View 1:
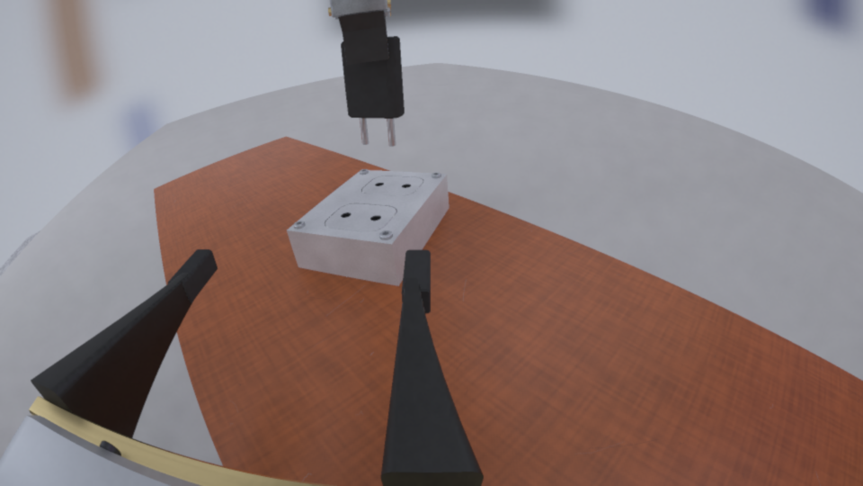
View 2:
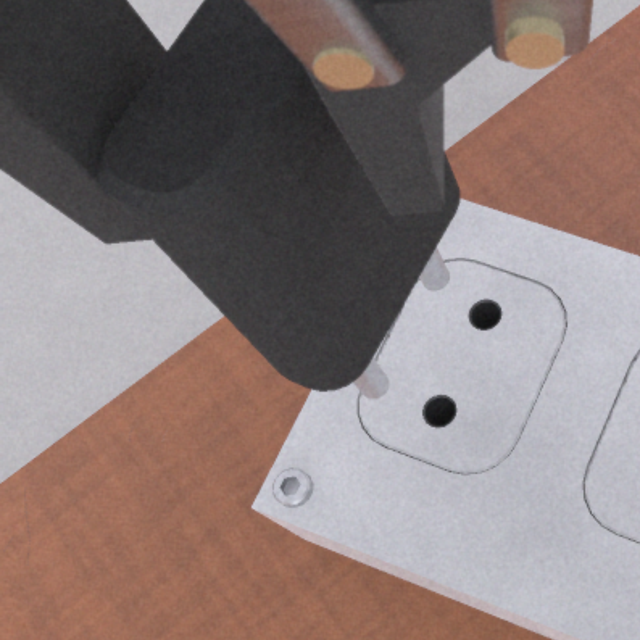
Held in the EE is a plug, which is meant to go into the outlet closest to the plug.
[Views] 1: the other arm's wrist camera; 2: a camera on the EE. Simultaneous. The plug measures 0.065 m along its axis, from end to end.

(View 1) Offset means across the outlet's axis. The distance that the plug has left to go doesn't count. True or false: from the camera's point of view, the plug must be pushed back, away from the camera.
False
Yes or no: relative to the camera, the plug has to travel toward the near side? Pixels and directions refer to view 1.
Yes
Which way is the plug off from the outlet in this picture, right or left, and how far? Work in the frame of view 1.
Left, 5 mm
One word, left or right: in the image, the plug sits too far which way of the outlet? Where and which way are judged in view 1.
left
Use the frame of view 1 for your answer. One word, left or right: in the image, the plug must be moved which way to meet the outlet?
right
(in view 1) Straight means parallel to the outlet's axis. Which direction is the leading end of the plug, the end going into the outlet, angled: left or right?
left
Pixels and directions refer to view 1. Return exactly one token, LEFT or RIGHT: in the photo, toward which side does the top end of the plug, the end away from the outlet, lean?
RIGHT
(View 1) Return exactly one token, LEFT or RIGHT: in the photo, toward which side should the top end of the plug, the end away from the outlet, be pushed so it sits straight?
LEFT
